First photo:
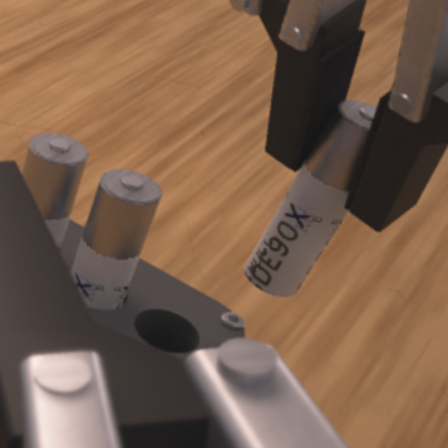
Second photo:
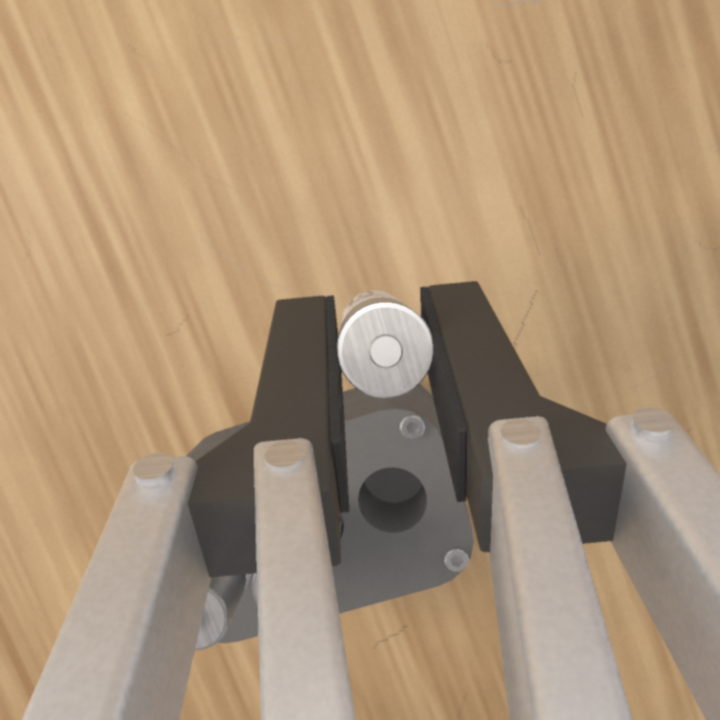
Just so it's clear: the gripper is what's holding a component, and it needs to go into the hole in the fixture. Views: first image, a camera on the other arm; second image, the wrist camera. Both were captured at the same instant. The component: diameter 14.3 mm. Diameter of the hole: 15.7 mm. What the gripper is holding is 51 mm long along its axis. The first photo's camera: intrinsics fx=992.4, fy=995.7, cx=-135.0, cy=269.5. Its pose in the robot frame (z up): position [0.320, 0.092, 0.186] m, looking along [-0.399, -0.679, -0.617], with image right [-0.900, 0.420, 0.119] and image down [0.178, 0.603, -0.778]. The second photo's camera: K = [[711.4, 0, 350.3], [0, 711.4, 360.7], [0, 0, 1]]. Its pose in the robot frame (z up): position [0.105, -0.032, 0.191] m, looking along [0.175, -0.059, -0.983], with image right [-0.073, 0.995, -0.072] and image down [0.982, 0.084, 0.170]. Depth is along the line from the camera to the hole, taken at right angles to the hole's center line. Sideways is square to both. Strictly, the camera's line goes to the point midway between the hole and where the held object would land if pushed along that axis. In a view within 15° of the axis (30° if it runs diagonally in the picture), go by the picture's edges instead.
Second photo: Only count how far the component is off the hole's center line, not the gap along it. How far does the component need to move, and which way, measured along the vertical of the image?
40 mm toward the bottom

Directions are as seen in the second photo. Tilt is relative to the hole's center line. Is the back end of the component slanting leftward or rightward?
It slants rightward.

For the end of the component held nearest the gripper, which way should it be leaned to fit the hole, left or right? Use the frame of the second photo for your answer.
left

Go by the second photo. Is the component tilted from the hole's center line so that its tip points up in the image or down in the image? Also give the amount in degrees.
2° down

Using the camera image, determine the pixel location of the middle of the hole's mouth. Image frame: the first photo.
(166, 330)

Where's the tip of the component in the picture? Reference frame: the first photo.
(270, 279)

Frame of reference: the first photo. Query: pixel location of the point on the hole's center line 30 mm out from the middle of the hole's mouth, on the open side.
(208, 229)

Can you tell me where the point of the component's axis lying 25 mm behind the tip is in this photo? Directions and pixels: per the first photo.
(316, 203)

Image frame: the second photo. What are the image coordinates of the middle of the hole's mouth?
(392, 500)

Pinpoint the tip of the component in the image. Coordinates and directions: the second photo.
(374, 323)

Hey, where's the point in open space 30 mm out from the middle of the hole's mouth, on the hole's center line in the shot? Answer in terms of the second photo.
(390, 558)

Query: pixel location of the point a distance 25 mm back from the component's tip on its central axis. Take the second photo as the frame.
(378, 334)

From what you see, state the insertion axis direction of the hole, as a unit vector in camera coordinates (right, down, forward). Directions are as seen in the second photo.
[0.07, -0.17, 0.98]

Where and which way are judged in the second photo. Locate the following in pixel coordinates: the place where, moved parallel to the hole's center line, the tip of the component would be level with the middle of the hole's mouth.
(374, 323)

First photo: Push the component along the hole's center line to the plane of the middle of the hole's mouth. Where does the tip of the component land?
(269, 281)
